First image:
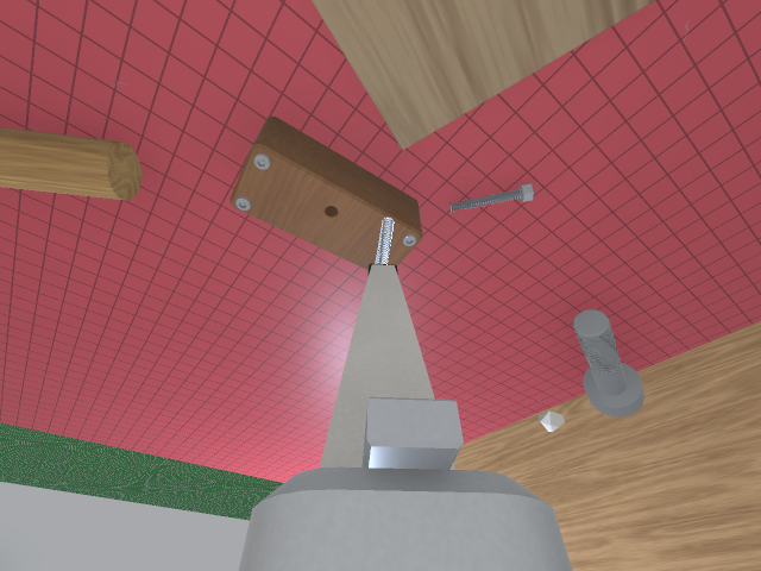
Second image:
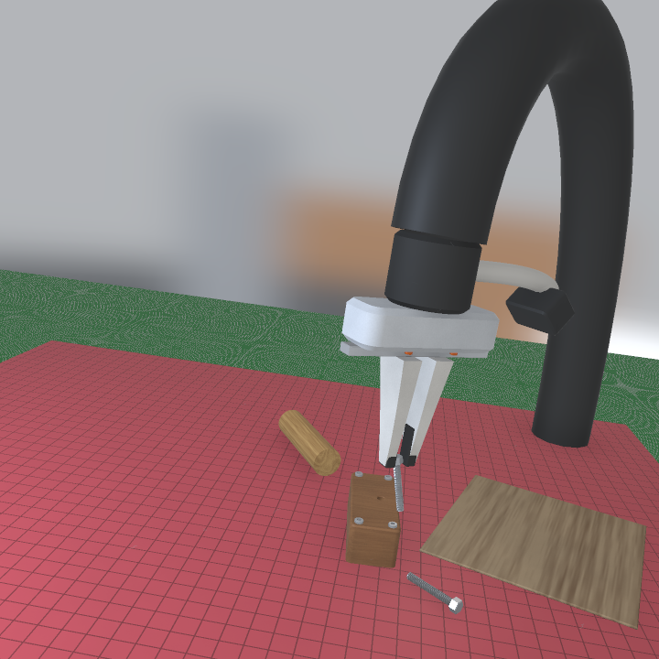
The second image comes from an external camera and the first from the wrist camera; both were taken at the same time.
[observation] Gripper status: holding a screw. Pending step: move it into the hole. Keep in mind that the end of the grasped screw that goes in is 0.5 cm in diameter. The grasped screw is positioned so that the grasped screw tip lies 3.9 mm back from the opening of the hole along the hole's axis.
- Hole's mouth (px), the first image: (331, 211)
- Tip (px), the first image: (388, 220)
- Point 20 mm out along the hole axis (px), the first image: (326, 241)
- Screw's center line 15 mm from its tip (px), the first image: (383, 247)
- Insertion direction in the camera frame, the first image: [0.00, -0.71, 0.70]
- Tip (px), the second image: (400, 510)
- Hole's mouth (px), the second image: (381, 498)
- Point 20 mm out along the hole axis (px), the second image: (384, 472)
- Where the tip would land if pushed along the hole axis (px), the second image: (399, 515)
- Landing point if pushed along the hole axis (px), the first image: (388, 215)

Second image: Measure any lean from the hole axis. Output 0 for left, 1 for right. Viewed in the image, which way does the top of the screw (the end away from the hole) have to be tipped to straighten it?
1

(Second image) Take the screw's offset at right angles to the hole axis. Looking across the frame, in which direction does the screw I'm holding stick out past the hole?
To the right.

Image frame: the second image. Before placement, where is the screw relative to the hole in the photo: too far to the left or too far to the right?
It's too far to the right.

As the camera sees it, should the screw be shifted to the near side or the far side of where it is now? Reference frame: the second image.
the far side

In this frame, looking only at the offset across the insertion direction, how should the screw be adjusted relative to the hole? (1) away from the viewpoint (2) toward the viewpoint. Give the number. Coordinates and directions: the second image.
1

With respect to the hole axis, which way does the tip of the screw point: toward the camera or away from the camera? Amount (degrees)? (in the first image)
10 degrees toward

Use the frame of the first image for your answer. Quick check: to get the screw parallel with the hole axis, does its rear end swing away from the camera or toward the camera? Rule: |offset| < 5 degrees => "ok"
Toward
